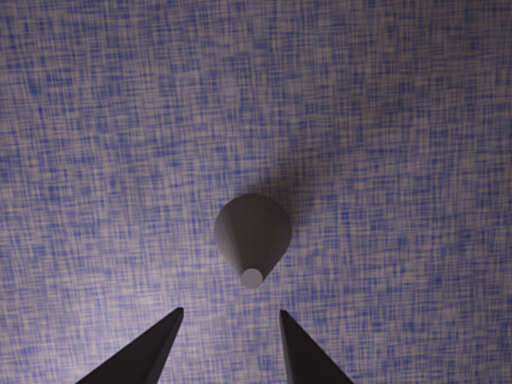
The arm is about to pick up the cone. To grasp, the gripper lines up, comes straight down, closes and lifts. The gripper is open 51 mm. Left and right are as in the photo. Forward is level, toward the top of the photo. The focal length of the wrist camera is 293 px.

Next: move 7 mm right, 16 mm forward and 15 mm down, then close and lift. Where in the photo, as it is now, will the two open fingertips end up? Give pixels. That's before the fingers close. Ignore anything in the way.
(201, 273) and (289, 275)

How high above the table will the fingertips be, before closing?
98 mm

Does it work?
Yes
